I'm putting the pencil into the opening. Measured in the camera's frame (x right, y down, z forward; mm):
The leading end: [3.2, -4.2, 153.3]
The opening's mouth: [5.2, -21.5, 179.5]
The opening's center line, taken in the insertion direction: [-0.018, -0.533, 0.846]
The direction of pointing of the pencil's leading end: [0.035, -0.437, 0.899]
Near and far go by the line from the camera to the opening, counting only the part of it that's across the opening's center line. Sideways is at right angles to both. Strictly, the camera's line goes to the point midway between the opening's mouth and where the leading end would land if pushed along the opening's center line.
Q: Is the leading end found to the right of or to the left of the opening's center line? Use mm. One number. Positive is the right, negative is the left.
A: -3

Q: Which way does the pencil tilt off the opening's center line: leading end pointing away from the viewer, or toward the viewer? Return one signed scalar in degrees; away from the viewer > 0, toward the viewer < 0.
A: 6.6

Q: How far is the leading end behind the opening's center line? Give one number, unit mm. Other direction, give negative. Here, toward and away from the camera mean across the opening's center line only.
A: 0

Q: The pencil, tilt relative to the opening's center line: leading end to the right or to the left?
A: Right
